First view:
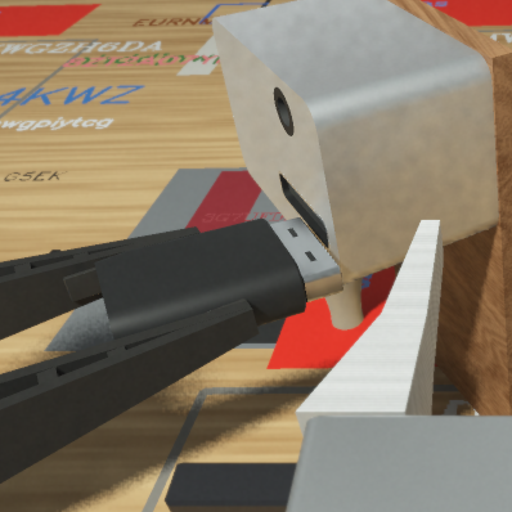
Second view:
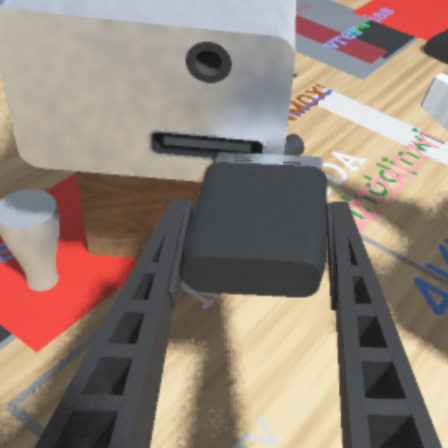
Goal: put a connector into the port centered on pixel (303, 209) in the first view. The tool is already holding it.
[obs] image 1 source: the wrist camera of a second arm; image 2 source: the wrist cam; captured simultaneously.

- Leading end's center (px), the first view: (320, 252)
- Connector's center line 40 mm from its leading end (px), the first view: (119, 307)
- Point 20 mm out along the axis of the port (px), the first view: (215, 238)
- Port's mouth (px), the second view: (207, 147)
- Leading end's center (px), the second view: (268, 163)
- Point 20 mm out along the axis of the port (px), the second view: (197, 197)
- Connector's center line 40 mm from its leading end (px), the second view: (252, 270)
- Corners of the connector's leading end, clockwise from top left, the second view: (214, 151), (323, 156), (322, 176), (215, 170)
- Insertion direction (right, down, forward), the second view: [0.01, -0.66, 0.75]
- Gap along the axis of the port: 0.0027 m
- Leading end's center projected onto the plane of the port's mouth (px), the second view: (269, 157)
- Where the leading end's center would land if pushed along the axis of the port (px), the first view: (332, 248)
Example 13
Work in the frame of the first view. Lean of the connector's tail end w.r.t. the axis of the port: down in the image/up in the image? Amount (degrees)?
Up, 5 deg
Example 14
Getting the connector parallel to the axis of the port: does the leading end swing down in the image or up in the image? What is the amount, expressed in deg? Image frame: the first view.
Up, 5 deg
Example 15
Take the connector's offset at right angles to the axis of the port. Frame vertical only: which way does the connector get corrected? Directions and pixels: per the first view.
Toward the top
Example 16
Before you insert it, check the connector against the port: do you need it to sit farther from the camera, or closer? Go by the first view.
Farther
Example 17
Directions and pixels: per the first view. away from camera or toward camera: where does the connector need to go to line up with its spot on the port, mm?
away from camera, 12.9 mm
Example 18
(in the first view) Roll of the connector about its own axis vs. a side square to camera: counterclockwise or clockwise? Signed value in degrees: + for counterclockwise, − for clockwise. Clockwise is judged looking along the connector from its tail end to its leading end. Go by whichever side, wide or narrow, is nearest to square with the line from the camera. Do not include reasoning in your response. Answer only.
-29
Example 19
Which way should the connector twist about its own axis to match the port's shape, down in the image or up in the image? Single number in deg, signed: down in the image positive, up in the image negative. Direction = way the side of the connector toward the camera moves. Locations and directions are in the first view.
5
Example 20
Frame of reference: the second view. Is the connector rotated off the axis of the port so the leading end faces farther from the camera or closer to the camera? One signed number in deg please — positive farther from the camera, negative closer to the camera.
3
